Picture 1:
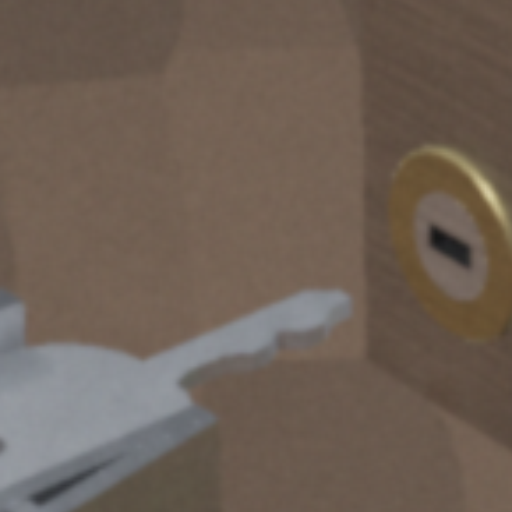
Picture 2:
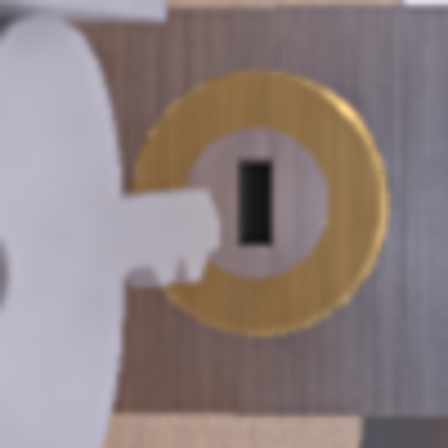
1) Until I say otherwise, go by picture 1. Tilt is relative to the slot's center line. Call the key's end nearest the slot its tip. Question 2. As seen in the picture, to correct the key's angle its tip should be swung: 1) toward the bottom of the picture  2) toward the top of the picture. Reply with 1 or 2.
1
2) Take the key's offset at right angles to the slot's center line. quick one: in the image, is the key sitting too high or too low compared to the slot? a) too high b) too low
b
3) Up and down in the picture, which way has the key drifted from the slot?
Down
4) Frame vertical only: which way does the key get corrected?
Toward the top
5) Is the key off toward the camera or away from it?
toward
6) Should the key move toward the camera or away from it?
away
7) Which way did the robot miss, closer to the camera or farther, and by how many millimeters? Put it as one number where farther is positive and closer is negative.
-1.9 mm
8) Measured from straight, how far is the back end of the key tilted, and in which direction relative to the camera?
2°, toward the camera
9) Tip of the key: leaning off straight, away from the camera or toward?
Away
